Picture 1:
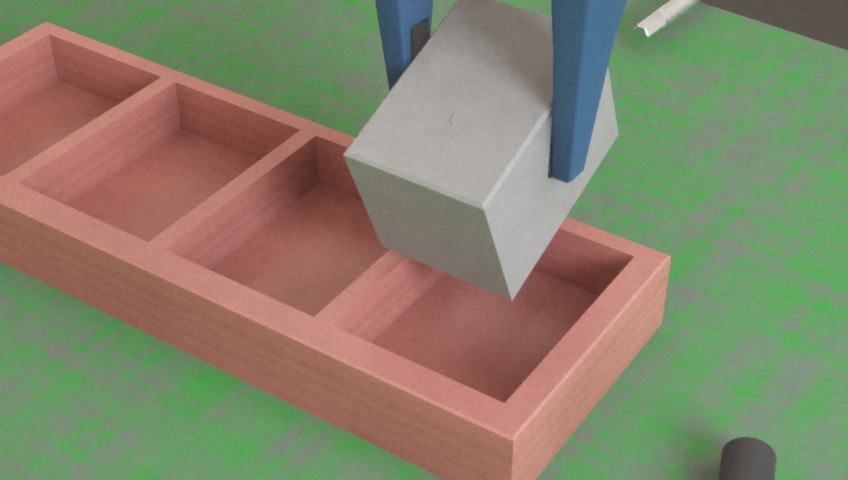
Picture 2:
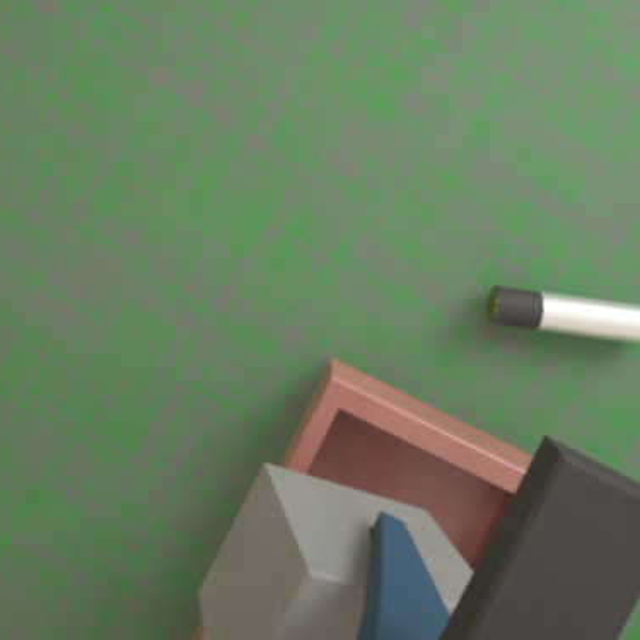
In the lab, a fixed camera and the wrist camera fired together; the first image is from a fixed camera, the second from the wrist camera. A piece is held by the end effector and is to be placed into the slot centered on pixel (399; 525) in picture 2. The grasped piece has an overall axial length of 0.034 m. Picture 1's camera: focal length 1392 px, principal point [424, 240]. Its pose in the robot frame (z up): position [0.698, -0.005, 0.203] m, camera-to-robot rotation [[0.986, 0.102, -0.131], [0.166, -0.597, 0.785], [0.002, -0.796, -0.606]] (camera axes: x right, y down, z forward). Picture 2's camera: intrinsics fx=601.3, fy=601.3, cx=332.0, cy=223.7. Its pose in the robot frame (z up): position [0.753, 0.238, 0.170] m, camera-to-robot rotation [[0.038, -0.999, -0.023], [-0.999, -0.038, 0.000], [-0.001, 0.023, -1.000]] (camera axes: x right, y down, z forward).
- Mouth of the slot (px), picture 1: [488, 289]
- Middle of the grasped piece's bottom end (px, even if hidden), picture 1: [501, 191]
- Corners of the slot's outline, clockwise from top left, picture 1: [332, 325], [474, 195], [634, 256], [504, 403]
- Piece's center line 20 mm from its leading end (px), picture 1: [485, 135]
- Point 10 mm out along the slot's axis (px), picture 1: [489, 251]
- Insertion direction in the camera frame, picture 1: [0.00, 0.80, 0.61]
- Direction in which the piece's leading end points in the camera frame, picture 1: [0.21, 0.55, 0.81]
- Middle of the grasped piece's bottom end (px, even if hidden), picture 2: [318, 547]
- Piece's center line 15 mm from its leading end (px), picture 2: [340, 595]
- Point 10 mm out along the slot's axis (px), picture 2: [404, 548]
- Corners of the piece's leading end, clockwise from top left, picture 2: [265, 464], [421, 510], [365, 620], [202, 588]
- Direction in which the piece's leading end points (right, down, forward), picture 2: [-0.33, -0.19, 0.92]
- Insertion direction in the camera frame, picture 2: [0.00, -0.02, 1.00]
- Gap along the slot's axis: 10.8 mm
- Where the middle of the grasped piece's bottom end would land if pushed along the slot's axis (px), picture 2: [319, 523]
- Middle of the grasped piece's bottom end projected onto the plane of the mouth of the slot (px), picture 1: [499, 232]

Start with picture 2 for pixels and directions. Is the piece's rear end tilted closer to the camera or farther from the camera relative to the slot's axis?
Farther

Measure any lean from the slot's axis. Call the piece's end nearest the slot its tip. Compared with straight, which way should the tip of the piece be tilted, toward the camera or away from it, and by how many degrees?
Away from the camera, 12°

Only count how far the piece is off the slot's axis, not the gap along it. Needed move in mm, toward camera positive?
-2.4 mm

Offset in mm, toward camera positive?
2.4 mm

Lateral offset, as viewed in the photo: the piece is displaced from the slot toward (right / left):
Left

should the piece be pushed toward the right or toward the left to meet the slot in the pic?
toward the right

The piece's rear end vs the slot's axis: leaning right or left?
Right

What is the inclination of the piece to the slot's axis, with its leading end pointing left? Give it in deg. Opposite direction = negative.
19

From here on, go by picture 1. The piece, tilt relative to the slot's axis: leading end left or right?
Right
